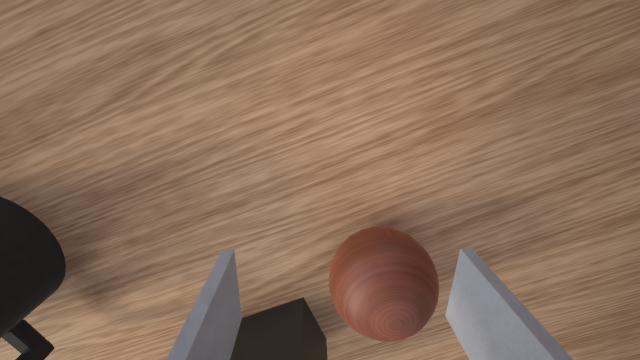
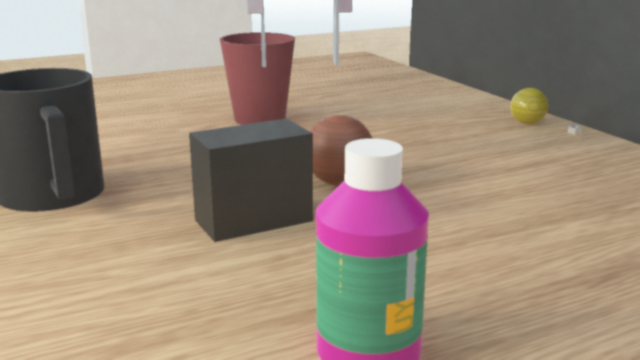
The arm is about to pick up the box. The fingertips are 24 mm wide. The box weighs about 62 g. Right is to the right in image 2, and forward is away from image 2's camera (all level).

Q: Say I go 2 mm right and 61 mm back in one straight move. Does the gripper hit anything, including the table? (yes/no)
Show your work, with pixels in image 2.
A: Path of the gripper's tip: (300, 63) to (300, 79)
Height above the table: 94 mm to 94 mm
Nothing is in the way.
Answer: no
